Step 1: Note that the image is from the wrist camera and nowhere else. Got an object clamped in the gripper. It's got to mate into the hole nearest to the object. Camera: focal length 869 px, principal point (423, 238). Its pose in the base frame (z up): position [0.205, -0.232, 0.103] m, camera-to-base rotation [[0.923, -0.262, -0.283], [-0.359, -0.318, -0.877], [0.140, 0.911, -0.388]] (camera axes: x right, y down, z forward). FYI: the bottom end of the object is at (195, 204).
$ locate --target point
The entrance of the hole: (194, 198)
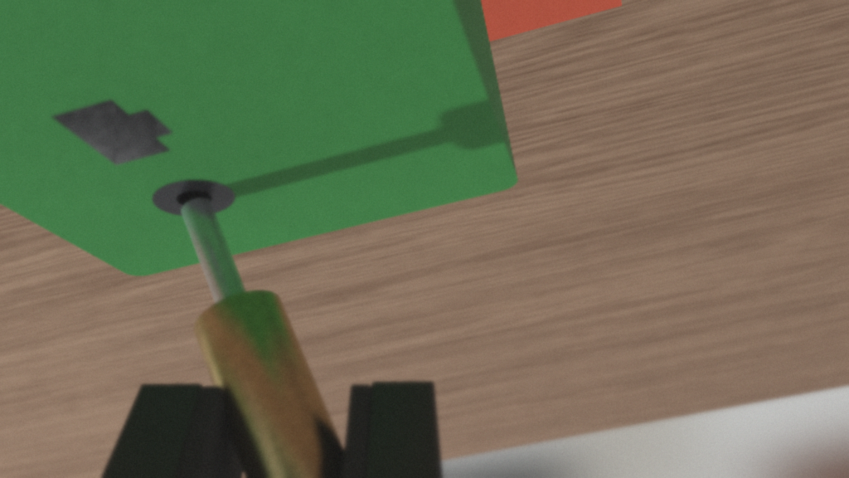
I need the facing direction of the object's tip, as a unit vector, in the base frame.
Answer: [-0.32, -0.02, -0.95]
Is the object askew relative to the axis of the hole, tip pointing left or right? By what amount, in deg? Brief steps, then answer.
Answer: Tip at (195, 204)
30 mm back along its center line: (271, 402)
If it were straight, that would be at (204, 432)
The difference has a component of 66.7 px right
At about 8.8 px/mm, that's 66.7 / 8.8 = 7.6 mm
Its back end leans asin(7.6 / 30) = 15° that way, so its tip points left
Final answer: Left, 15°
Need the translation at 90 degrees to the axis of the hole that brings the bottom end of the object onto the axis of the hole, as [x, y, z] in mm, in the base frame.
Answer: [0.3, 0.5, 0.0]
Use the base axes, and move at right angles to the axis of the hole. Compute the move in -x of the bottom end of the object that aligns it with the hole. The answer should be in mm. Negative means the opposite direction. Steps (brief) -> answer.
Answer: Move right ≈ -0.1 mm, along [0.83, -0.56, 0.00]
Move away from the camera ≈ -0.6 mm, along [-0.56, -0.83, 0.00]
x: -0.1 × 0.83 + -0.6 × -0.56 = 0.3 mm
Final answer: -0.3
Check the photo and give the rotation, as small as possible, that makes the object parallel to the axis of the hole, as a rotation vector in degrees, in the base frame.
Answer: [1, -18, 0]
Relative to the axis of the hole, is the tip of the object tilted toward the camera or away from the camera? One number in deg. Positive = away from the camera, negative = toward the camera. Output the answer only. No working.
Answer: +11
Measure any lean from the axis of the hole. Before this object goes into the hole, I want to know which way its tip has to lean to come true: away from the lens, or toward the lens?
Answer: Toward the lens
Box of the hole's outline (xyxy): [176, 190, 212, 206]
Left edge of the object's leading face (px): (184, 206)
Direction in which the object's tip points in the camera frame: [-0.42, -0.78, 0.47]
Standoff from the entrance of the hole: 0.6 mm
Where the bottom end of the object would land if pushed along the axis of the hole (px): (194, 200)
